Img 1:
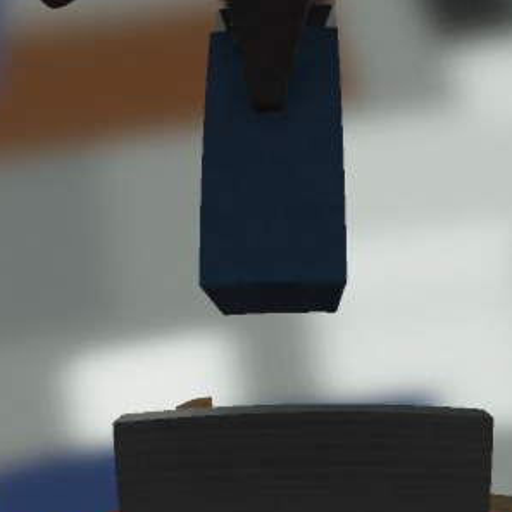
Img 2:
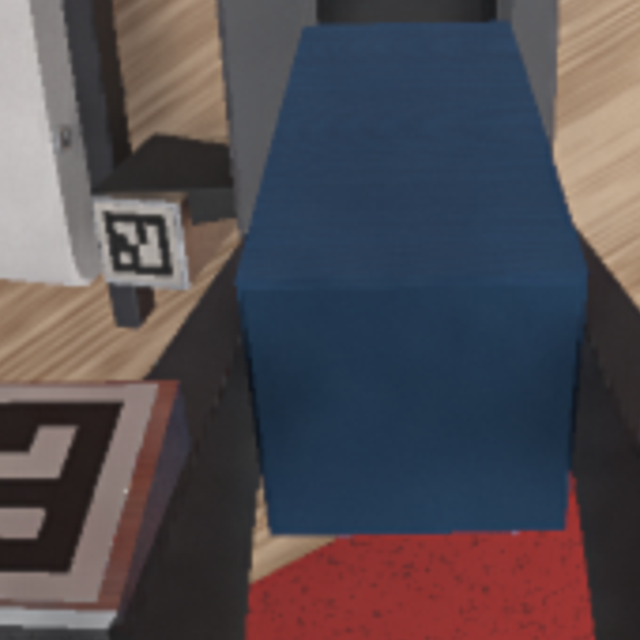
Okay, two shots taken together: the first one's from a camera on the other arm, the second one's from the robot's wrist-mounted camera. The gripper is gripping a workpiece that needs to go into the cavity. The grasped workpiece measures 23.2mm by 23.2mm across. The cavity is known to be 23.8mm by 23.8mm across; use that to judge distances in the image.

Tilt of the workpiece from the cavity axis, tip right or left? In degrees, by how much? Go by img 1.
0 degrees

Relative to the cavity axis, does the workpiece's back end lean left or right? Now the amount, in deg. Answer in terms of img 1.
0 degrees

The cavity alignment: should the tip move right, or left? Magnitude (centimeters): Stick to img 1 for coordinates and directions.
0.01 cm right

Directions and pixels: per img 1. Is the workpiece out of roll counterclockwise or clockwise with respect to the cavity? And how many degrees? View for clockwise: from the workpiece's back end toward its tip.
0 degrees
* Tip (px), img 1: [276, 300]
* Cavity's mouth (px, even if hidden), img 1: [278, 407]
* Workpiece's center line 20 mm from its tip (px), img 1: [275, 202]
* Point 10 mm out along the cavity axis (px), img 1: [277, 353]
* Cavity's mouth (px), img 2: [407, 62]
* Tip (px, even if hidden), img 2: [408, 116]
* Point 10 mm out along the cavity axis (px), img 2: [408, 87]
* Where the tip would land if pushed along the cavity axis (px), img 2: [407, 62]
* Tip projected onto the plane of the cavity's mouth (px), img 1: [278, 407]
